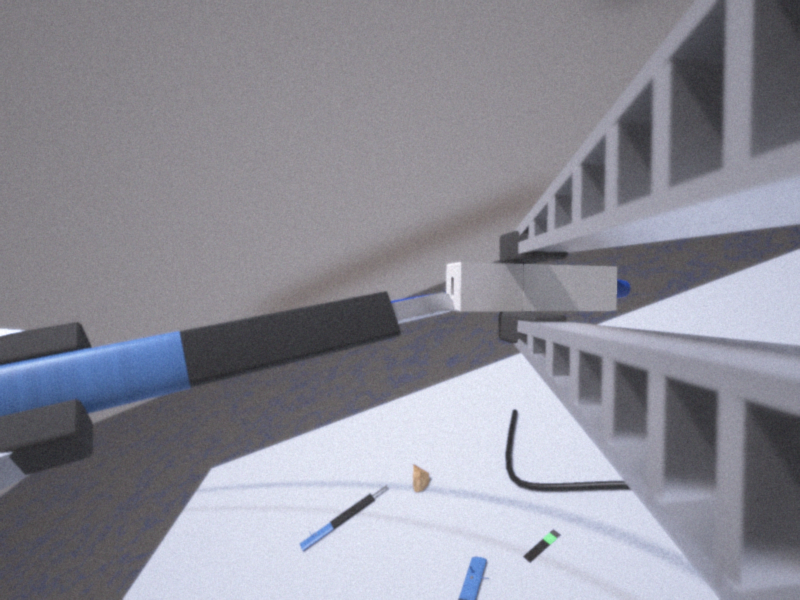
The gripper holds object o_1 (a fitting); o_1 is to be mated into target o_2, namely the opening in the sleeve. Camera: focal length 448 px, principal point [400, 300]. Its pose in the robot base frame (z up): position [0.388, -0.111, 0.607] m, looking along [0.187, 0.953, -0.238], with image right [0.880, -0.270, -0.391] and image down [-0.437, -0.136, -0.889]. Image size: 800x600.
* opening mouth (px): [452, 287]
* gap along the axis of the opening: 0.6 mm

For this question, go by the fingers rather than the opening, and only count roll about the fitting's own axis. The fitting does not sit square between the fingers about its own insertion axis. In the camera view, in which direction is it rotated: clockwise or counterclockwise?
Clockwise
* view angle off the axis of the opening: 67.5 degrees

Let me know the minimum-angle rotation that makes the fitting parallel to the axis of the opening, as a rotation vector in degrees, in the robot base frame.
[-5, 9, -10]
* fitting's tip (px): [450, 301]

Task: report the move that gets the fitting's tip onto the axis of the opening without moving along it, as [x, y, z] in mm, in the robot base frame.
[1.5, 0.7, 3.0]
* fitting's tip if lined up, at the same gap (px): [449, 287]
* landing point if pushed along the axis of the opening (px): [452, 301]
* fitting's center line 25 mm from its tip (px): [353, 322]

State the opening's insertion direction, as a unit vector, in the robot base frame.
[0.90, 0.00, -0.44]

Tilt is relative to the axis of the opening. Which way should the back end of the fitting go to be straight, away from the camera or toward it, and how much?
Away from the camera, 9.5 degrees.

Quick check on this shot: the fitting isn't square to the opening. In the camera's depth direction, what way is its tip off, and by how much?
Away from the camera, 9.5°
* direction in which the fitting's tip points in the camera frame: [0.89, -0.18, 0.42]

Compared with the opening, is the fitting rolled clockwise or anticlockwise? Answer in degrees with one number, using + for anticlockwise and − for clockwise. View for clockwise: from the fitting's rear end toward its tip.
23.2

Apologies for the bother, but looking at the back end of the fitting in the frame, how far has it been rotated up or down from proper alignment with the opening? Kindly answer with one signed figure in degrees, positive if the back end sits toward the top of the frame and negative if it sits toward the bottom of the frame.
-10.6°

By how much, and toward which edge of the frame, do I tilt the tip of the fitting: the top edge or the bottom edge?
10.6° toward the bottom edge

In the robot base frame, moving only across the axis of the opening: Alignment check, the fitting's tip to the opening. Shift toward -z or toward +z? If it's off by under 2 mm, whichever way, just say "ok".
+z
